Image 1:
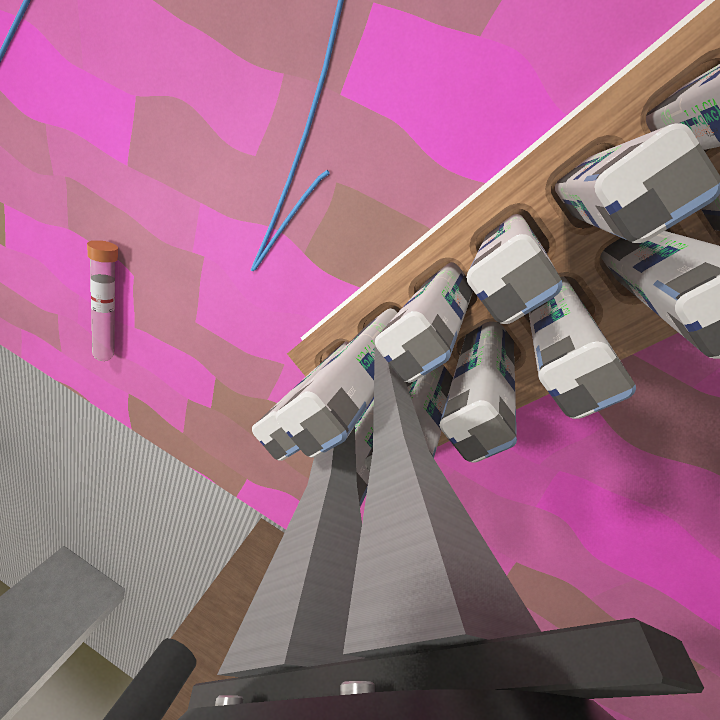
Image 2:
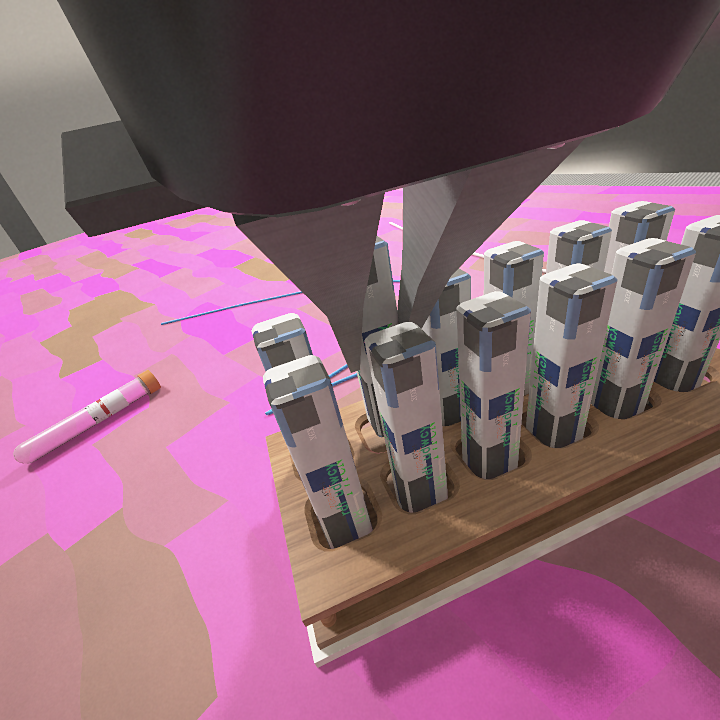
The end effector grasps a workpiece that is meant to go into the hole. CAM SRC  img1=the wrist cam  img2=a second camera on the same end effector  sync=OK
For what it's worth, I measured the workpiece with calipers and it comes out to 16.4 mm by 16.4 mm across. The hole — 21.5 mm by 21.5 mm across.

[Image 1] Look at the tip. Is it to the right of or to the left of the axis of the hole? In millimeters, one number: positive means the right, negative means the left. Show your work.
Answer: Tip at [389, 330], hole at [388, 334]
Gap along the axis ≈ 1.4 mm
Pushed straight in, it lands at [390, 329]
Its miss has a component of 1.7 px to the right
Scale that way ≈ 2.21 px/mm
Offset = 1.7 / 2.21 = 0.8 mm
So: 0.8

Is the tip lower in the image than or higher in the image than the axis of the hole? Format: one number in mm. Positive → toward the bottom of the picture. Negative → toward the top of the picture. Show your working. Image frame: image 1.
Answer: Tip at [389, 330], hole at [388, 334]
Gap along the axis ≈ 1.4 mm
Pushed straight in, it lands at [390, 329]
Its miss has a component of 4.6 px toward the top of the picture
Scale that way ≈ 2.14 px/mm
Offset = 4.6 / 2.14 = 2.1 mm
So: -2.1

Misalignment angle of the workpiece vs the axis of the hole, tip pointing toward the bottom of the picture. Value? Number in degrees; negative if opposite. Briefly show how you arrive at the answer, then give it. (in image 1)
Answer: Tip at [389, 330]
50 mm back along its center line: [348, 380]
If it were straight, that would be at [348, 380]
The difference has a component of 0.2 px toward the bottom of the picture
At about 2.76 px/mm, that's 0.2 / 2.76 = 0.1 mm
Its tail end leans asin(0.1 / 50) = 0° that way
So: 0

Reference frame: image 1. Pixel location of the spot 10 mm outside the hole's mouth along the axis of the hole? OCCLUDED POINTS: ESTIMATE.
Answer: [382, 342]

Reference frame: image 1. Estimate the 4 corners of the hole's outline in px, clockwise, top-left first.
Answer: [356, 328], [392, 300], [422, 340], [385, 365]

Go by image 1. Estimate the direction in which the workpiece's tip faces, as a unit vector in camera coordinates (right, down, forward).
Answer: [0.34, -0.39, 0.86]

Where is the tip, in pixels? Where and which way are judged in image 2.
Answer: [389, 421]

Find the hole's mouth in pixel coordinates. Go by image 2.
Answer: [387, 426]

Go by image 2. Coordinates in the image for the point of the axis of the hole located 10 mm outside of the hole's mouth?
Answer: [383, 409]

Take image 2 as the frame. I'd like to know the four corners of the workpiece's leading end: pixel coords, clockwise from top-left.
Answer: [368, 416], [398, 405], [412, 425], [380, 438]

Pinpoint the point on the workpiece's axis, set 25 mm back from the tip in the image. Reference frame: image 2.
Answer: [381, 375]

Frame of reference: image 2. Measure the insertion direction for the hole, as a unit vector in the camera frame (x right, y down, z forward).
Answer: [0.18, 0.81, 0.57]

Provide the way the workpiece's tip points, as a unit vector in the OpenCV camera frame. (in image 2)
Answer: [0.18, 0.80, 0.57]

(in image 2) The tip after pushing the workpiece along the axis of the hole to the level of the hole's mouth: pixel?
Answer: [390, 423]
